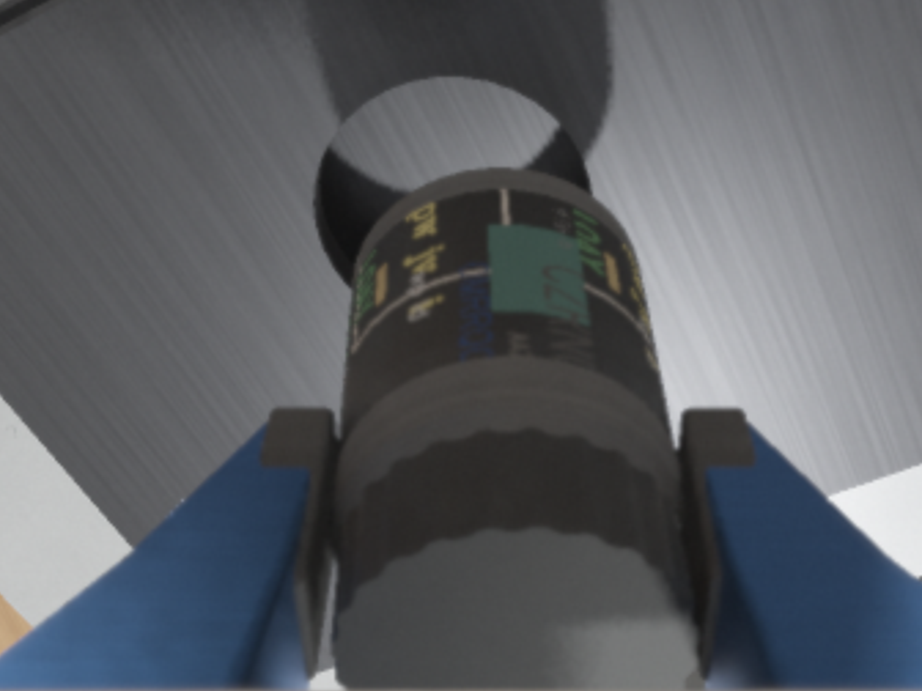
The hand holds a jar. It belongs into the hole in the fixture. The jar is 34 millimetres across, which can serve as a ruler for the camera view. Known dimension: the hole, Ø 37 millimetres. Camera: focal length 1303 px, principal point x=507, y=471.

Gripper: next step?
Swing the jar's rear end 2.4 degrees left and 5.0 degrees to the near side, pivoting on its leading end. Shift the jar 6 mm left and 1 mm to the far side. Then push it straight in.
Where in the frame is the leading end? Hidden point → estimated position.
x=496, y=286
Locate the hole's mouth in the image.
x=453, y=213
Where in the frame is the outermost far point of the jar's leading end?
x=490, y=383
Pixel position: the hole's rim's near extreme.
x=458, y=77
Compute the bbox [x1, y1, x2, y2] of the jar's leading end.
[370, 174, 622, 383]
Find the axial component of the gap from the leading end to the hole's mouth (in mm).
21 mm
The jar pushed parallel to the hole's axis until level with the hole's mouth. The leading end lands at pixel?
x=497, y=208
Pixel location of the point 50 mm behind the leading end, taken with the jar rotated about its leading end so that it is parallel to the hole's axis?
x=493, y=566
